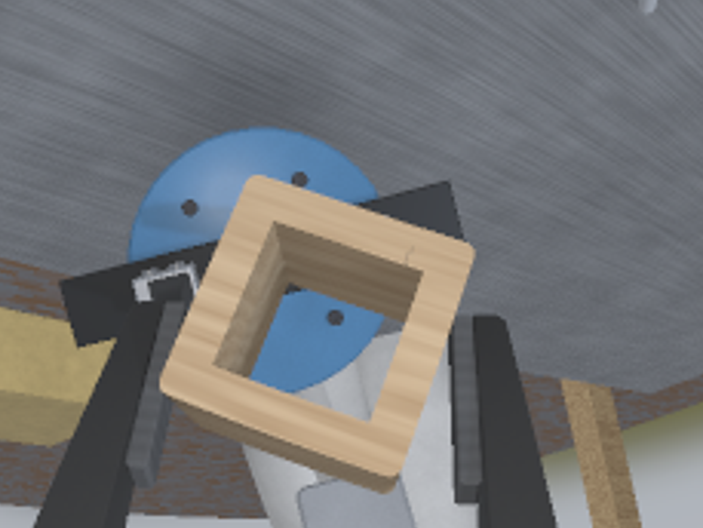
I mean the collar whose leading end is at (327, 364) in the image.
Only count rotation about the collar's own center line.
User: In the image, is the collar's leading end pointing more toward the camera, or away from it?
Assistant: Away
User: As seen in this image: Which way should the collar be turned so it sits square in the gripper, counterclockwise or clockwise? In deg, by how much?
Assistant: 18° counterclockwise
